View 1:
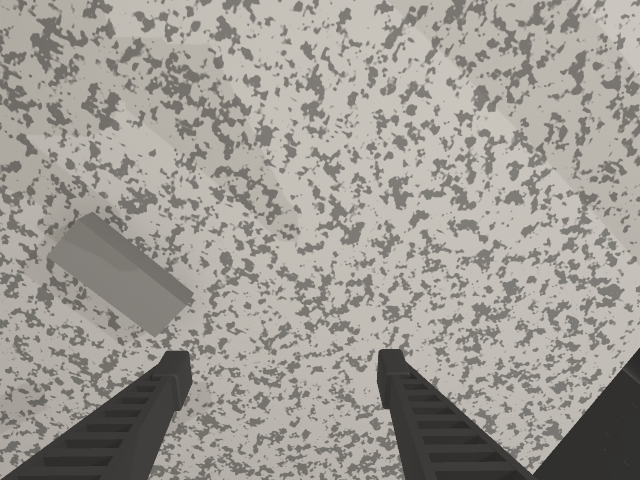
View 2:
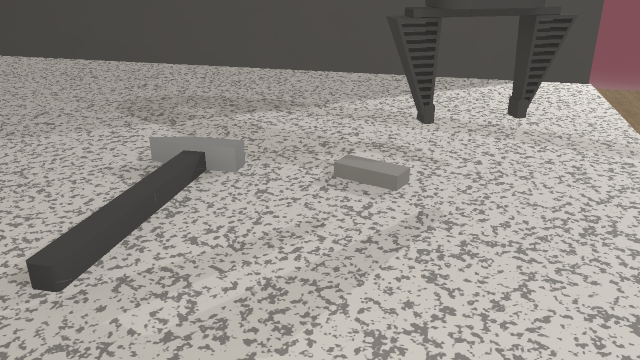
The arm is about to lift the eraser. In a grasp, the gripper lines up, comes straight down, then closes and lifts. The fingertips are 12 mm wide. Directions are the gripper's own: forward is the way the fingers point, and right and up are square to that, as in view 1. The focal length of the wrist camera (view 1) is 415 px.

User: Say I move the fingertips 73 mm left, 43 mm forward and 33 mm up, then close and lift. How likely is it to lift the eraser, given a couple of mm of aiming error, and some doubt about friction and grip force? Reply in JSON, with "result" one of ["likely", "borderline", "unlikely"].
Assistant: {"result": "borderline"}

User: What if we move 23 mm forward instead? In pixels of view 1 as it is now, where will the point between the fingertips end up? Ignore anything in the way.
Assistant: [288, 333]

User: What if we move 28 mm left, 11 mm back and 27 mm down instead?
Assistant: [206, 449]

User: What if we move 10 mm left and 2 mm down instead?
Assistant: [258, 370]

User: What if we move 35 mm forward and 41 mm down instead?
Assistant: [291, 395]

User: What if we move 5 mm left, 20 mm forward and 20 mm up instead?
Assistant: [273, 293]

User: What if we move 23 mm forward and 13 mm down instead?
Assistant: [288, 358]

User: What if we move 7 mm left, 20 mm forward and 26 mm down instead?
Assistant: [272, 389]
